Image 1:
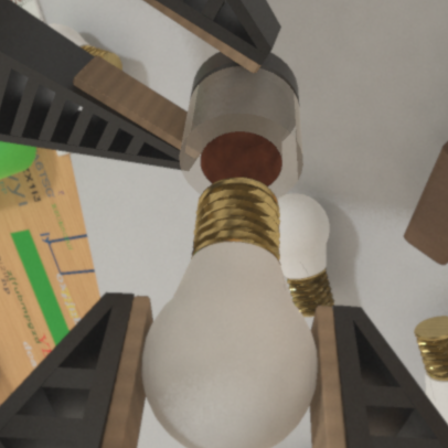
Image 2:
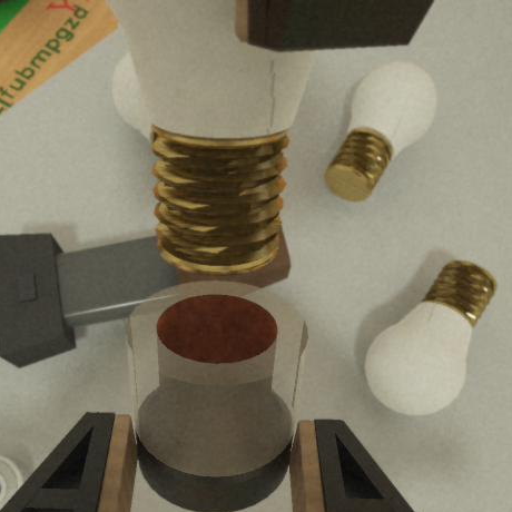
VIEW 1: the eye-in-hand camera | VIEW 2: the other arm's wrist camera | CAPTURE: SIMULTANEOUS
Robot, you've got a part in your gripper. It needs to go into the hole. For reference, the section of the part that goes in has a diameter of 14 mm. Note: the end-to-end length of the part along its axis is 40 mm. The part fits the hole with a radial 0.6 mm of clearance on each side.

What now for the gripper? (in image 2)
It's lined up and straight, so slide it straight in.

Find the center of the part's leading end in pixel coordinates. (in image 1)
(238, 205)

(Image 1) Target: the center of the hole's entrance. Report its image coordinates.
(241, 164)

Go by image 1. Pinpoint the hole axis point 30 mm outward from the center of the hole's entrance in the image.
(233, 302)

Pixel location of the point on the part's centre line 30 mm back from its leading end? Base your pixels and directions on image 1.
(229, 372)

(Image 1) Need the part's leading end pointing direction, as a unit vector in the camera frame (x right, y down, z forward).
[0.04, -0.71, 0.70]

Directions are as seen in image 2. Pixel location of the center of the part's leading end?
(217, 248)

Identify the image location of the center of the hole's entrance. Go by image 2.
(217, 325)

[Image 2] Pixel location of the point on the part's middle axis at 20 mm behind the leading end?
(222, 48)

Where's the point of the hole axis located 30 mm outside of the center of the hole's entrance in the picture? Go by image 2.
(224, 57)

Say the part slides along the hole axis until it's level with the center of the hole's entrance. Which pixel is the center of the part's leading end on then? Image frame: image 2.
(215, 326)

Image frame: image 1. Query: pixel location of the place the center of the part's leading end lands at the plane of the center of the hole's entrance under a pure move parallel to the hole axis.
(241, 163)
